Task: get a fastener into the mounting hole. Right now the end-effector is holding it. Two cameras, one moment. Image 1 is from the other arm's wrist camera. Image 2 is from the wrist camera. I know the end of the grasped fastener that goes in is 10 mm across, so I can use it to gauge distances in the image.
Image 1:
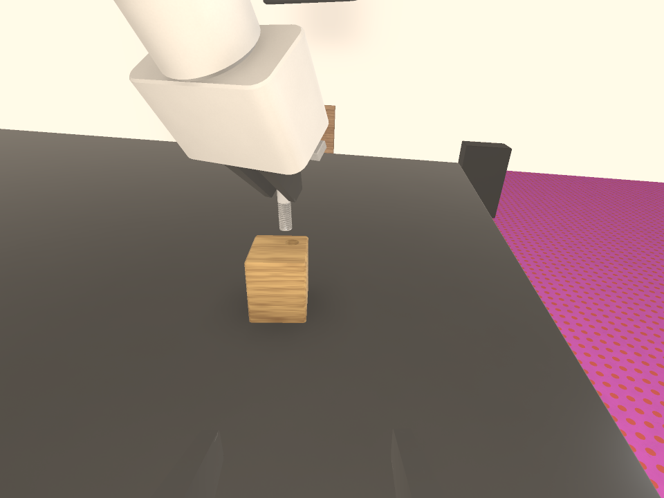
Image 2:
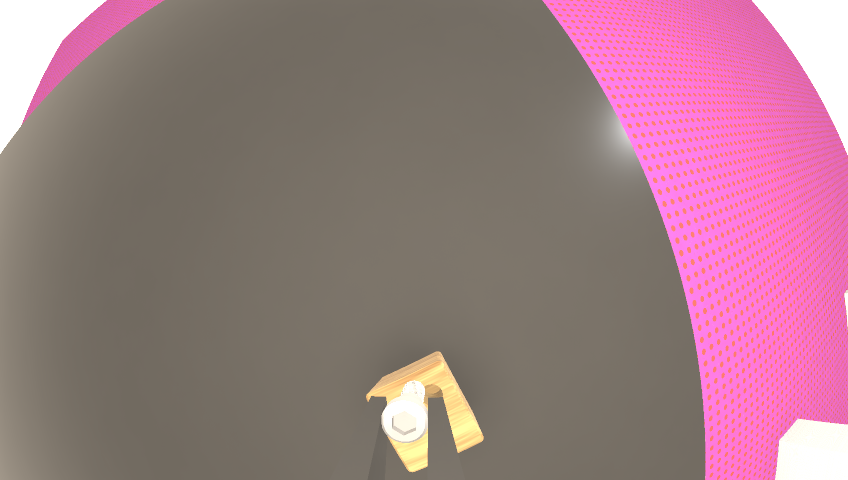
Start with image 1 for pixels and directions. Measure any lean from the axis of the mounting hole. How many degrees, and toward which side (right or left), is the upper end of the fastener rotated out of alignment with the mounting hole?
2° to the left
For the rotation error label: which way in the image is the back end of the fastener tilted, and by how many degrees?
Left, 2°
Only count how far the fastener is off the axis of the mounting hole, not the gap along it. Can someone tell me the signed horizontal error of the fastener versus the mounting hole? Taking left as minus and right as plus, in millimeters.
-4 mm
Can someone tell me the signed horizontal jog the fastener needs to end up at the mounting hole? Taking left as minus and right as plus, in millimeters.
+4 mm
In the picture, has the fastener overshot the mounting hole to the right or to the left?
It has overshot to the left.
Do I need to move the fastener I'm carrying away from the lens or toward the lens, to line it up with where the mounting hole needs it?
I need to move it toward the lens.
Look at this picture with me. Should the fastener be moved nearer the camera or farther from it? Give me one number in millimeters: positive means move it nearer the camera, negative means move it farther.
+7 mm
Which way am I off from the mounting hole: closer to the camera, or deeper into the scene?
Deeper into the scene.
